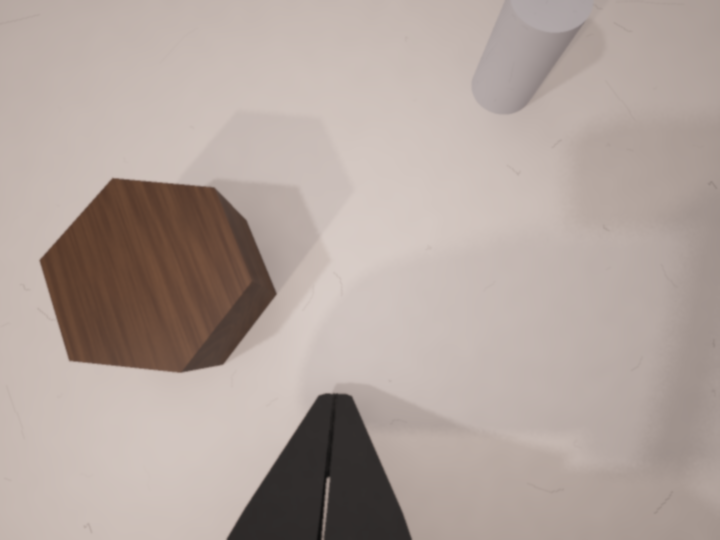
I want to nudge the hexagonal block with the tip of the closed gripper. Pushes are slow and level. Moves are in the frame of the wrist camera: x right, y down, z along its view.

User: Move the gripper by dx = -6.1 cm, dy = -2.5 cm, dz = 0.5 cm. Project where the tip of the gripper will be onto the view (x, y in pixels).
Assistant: [177, 327]

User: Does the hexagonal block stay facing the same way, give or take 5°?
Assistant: No.
